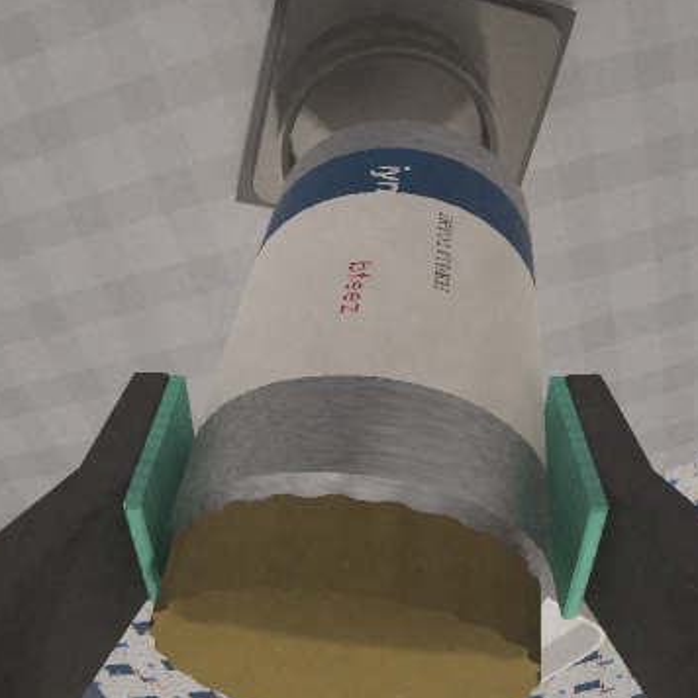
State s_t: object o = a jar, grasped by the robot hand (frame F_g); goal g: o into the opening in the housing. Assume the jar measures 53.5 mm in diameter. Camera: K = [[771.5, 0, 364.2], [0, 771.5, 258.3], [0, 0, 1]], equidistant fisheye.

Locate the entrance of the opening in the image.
[391, 159]

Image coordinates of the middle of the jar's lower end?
[402, 226]

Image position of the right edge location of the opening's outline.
[490, 136]

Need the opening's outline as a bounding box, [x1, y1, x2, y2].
[288, 59, 491, 250]

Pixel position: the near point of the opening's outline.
[367, 62]

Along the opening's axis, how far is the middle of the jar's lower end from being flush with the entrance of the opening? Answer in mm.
47 mm

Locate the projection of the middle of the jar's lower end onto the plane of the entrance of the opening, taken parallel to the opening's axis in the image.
[385, 152]

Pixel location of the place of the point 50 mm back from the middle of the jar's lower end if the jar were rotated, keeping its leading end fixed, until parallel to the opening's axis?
[433, 361]

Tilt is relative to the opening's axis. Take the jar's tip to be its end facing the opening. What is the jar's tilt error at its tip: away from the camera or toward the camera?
The tip is off by 10° toward the camera.

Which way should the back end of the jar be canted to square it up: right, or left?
It should be canted right.

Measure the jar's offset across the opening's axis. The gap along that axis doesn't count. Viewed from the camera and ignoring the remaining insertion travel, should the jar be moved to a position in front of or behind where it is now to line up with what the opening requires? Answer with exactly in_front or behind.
behind

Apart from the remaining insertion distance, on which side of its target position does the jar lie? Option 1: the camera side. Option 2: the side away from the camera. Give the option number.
1

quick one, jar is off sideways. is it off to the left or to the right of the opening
to the left

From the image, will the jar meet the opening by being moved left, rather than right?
No
